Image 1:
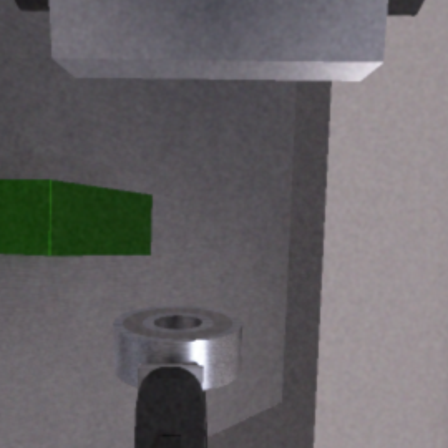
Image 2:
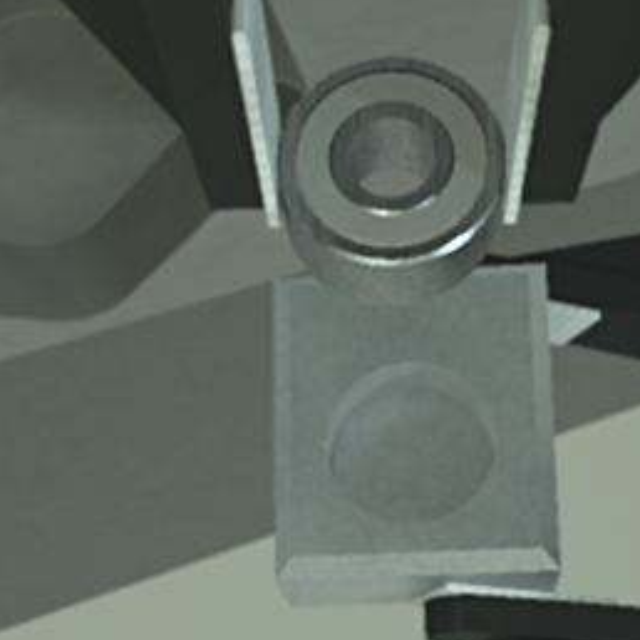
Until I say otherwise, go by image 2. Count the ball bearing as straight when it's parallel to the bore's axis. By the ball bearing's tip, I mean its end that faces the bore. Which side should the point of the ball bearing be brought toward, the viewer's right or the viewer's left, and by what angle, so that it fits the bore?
The viewer's right, 3°

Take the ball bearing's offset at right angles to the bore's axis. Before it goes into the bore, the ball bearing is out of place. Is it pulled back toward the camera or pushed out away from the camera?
Pushed out

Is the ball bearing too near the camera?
No
